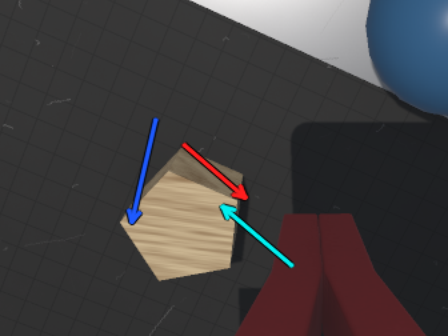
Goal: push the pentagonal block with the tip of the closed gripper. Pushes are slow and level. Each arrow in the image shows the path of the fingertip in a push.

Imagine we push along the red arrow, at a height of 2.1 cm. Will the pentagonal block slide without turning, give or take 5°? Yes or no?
No
